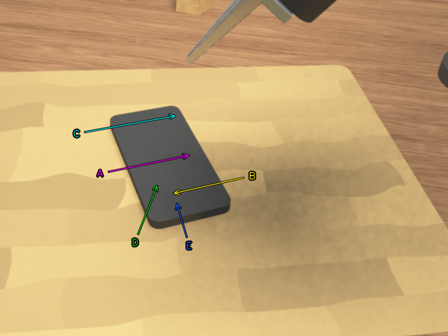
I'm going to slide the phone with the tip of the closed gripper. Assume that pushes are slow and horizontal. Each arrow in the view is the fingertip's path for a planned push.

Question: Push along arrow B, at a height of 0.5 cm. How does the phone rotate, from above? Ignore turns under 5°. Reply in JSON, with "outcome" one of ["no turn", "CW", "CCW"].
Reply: {"outcome": "CW"}
